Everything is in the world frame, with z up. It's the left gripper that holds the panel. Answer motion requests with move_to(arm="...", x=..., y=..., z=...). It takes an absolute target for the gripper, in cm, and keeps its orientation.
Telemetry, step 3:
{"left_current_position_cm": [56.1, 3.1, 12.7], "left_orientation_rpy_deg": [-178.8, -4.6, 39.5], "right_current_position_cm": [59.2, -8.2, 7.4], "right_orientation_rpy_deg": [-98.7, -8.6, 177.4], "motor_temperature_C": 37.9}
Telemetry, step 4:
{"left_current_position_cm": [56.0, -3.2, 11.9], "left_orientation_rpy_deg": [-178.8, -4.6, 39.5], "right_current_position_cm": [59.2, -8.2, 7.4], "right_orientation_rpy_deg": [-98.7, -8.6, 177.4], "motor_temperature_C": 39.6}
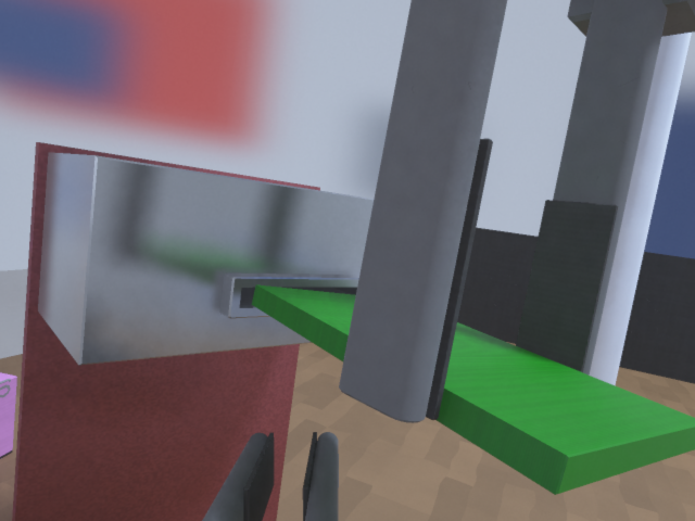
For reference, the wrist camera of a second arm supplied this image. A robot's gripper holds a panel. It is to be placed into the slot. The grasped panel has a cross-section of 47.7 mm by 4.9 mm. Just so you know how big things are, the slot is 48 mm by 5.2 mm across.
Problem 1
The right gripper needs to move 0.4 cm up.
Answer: move_to(arm="right", x=59.2, y=-8.2, z=7.8)
